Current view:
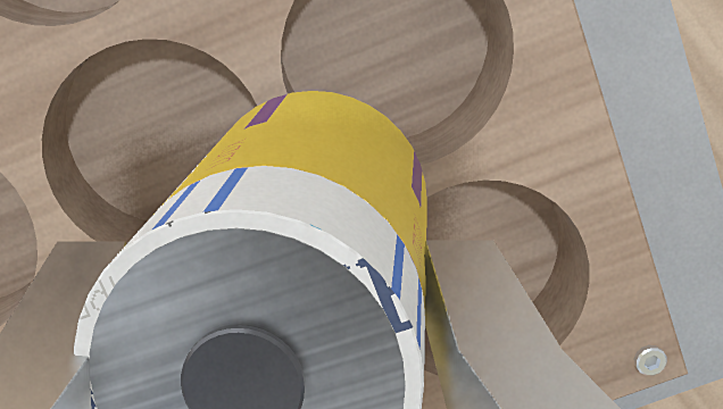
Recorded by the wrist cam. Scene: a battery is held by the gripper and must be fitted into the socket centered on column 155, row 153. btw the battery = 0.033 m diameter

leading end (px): [315, 200]
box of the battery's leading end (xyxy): [207, 90, 426, 302]
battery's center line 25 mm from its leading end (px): [293, 254]
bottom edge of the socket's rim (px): [159, 259]
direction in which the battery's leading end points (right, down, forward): [0.14, -0.31, 0.94]
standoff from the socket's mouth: 10.1 mm
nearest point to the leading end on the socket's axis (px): [147, 169]
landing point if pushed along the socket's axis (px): [312, 182]
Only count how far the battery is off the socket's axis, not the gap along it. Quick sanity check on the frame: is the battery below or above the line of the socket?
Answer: Below
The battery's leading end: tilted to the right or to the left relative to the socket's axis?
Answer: right
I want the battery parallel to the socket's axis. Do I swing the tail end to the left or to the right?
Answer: right
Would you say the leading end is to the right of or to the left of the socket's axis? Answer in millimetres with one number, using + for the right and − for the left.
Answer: 24.8
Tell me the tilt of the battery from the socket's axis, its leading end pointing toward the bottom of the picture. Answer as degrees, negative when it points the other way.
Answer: 0.4
